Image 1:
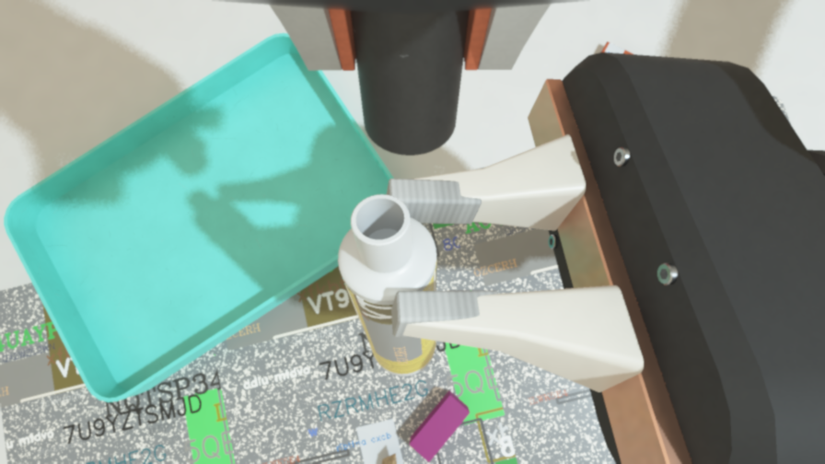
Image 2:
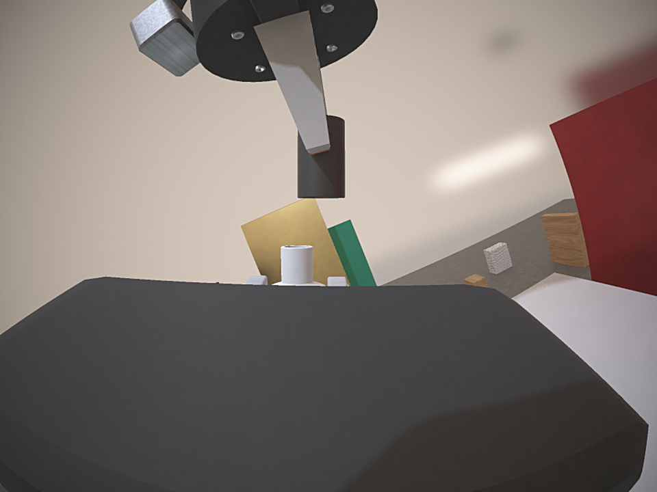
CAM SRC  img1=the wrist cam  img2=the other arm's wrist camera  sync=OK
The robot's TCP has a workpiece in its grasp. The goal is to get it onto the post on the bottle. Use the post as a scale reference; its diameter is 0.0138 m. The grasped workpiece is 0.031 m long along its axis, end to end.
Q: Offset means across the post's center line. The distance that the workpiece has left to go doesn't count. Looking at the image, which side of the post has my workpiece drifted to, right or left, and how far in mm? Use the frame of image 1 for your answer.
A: Right, 9 mm
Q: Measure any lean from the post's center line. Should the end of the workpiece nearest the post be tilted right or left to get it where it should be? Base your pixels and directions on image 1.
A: right
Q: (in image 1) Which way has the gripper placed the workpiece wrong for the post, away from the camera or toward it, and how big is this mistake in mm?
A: Away from the camera, 10 mm.
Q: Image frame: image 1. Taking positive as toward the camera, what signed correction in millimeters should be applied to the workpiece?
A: +10 mm
